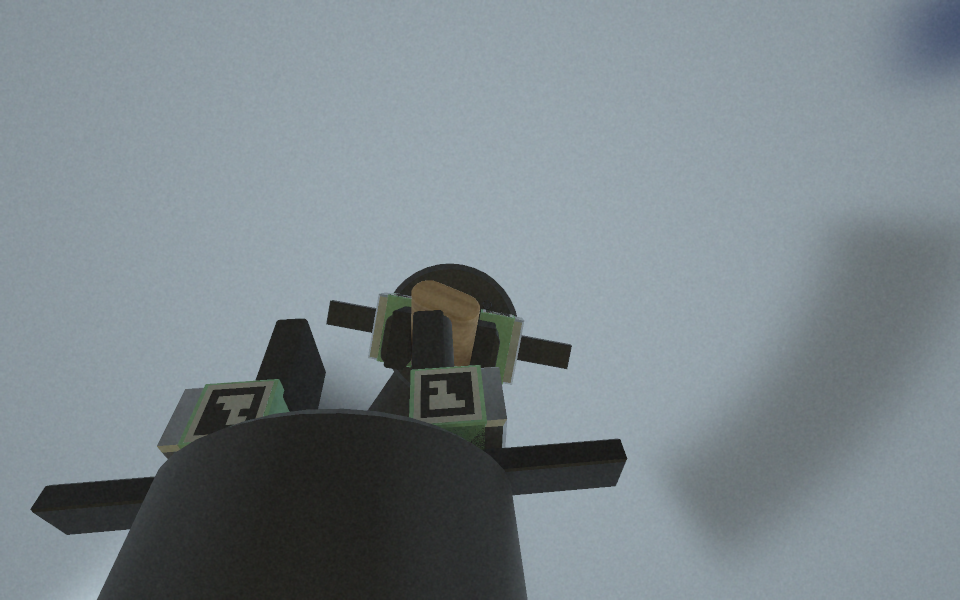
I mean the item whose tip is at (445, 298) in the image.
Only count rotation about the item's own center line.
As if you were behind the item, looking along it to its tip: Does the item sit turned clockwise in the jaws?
no
